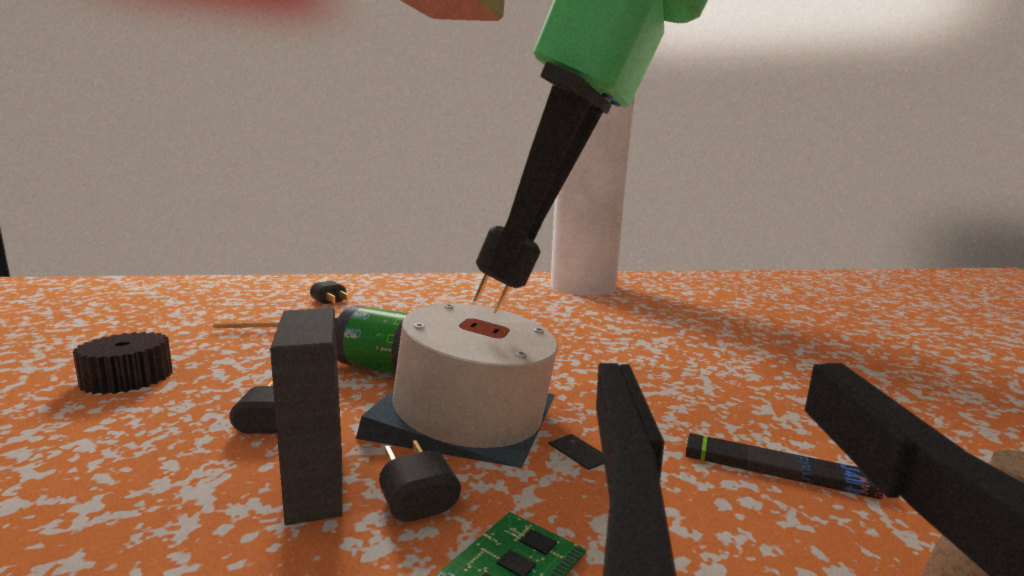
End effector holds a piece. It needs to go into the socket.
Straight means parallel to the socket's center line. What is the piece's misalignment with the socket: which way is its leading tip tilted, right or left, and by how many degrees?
Left, 13 degrees
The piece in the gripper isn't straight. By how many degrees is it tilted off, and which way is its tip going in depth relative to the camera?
4°, tip away from the camera
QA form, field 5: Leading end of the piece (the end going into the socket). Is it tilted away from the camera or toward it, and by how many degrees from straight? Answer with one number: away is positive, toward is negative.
4°
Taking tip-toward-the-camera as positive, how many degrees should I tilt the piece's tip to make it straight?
4 degrees
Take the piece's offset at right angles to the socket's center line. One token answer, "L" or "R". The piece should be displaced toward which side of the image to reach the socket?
R
